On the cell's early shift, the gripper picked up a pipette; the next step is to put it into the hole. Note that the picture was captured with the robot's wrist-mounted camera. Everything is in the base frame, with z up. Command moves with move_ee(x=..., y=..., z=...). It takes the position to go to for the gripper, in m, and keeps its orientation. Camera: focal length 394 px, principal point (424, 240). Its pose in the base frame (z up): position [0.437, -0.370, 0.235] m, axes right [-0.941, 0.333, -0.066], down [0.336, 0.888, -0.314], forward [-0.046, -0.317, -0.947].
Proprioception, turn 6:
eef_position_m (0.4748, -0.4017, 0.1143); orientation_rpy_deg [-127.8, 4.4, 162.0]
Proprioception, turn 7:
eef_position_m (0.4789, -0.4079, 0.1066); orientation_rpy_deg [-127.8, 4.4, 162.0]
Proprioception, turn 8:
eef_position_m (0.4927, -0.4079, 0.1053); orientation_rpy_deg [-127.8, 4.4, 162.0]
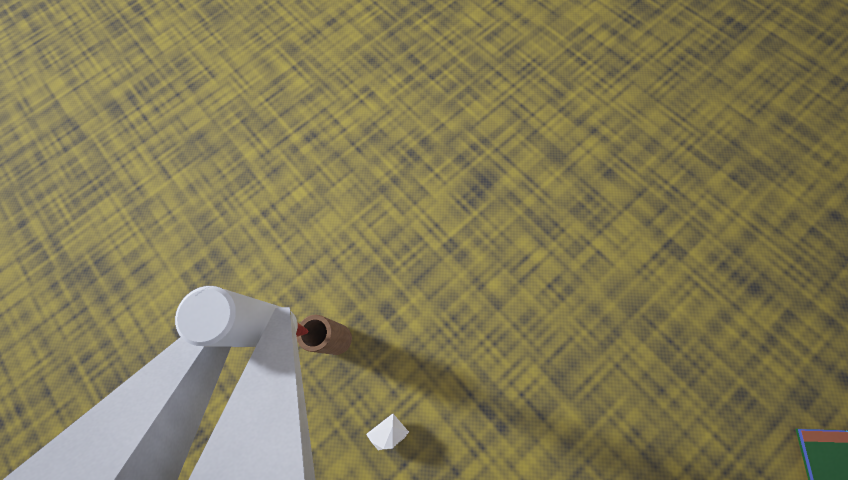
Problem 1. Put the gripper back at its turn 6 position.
move_ee(x=0.4748, y=-0.4017, z=0.1143)

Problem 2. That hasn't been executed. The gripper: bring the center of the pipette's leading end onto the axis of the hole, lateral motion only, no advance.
move_ee(x=0.4906, y=-0.4069, z=0.1053)
